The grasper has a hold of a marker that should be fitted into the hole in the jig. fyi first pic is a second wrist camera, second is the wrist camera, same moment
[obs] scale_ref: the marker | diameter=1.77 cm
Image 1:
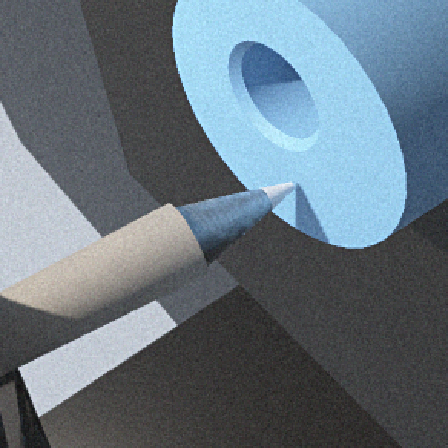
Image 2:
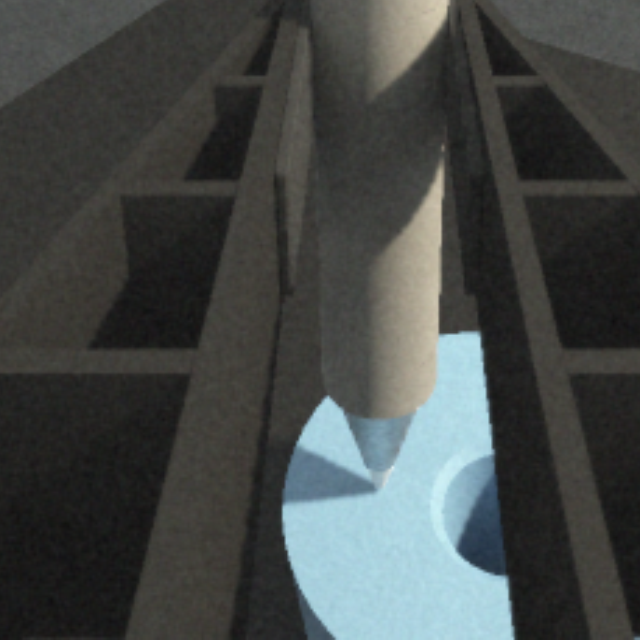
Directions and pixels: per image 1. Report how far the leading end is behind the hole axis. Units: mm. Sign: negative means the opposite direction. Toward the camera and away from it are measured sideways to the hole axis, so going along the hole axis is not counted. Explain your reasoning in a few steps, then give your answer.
Image 1: leading end at x=292, y=185, hole at x=270, y=98
Image 2: leading end at x=379, y=484, hole at x=506, y=505
Let g be the gap along the axis, d the offset away from image 1's camera, and s the offset downward in image 1
s ≈ 16.8 mm
In image 1 it looks 5.7 mm out along the axis: 0.9 g + 0.44 d - 0.03 s = 5.7
In image 2 it looks 2.9 mm out along the axis: 0.54 g + 0.75 d - 0.39 s = 2.9
Solving: g = 1.1 mm, d = 11.8 mm
So: +11.8
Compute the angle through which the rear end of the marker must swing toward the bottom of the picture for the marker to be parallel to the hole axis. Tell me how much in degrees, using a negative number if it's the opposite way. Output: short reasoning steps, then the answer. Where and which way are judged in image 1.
Leading end at x=292, y=185
50 mm back along its center line: x=76, y=295
If it were straight, that would be at x=92, y=320
The difference has a component of 29.3 px toward the top of the picture
At about 4.49 px/mm, that's 29.3 / 4.49 = 6.5 mm
Its rear end leans asin(6.5 / 50) = 7° that way, so its leading end points toward the bottom of the picture
So: +7
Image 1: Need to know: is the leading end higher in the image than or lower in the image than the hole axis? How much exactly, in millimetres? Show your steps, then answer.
Leading end at x=292, y=185, hole at x=270, y=98
Gap along the axis ≈ 1.2 mm
Pushed straight in, it lands at x=297, y=182
Its miss has a component of 84.1 px toward the bottom of the picture
Scale that way ≈ 5.0 px/mm
Offset = 84.1 / 5.0 = 16.8 mm
So: 16.8 mm lower
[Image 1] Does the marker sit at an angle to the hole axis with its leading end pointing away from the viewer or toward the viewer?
Toward
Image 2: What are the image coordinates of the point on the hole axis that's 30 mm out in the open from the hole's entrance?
x=500, y=380
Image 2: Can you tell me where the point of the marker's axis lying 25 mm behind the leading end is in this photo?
x=379, y=366
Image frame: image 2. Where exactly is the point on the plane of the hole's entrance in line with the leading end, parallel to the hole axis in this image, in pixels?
x=380, y=488
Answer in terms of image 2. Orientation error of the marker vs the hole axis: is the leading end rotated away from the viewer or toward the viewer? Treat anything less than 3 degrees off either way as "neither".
Toward
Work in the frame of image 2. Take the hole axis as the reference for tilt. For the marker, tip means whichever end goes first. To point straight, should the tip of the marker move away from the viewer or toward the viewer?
away
